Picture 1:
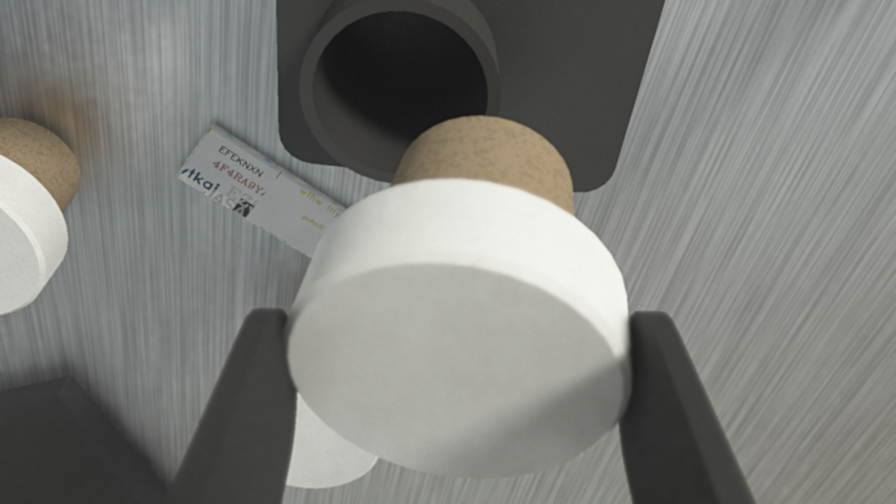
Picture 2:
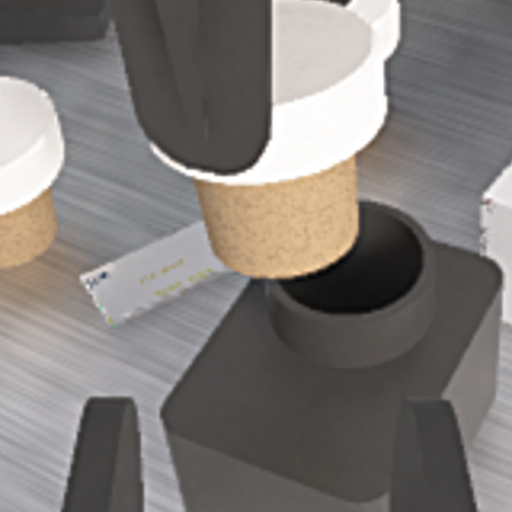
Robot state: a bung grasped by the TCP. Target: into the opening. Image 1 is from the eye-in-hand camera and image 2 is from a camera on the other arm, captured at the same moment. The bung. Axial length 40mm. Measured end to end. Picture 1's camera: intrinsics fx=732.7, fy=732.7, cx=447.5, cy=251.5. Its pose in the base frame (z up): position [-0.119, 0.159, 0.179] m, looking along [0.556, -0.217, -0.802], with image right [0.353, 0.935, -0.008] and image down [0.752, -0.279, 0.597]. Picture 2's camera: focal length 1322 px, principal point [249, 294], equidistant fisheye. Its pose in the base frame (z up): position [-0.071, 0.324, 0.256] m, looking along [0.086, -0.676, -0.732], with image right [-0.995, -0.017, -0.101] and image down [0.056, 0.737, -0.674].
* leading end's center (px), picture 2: [283, 231]
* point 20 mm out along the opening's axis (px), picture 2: [344, 190]
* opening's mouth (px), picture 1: [400, 98]
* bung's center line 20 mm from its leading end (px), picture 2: [270, 144]
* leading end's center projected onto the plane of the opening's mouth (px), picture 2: [292, 301]
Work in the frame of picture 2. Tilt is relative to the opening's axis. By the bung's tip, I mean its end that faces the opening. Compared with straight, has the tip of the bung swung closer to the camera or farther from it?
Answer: closer
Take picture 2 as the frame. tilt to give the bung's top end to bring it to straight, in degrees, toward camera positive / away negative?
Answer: +9°
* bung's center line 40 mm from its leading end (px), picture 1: [452, 384]
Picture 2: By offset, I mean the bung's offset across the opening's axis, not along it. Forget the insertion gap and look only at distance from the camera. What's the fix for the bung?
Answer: Move it away from the camera.
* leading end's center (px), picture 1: [483, 192]
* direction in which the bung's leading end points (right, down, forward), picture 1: [0.13, -0.66, 0.74]
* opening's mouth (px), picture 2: [348, 259]
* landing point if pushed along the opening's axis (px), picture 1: [480, 134]
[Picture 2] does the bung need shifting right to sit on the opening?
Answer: yes
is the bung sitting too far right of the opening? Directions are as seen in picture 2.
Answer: no
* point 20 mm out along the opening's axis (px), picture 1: [392, 151]
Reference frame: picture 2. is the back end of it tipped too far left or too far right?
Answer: left
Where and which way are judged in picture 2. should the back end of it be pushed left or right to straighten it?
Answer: right
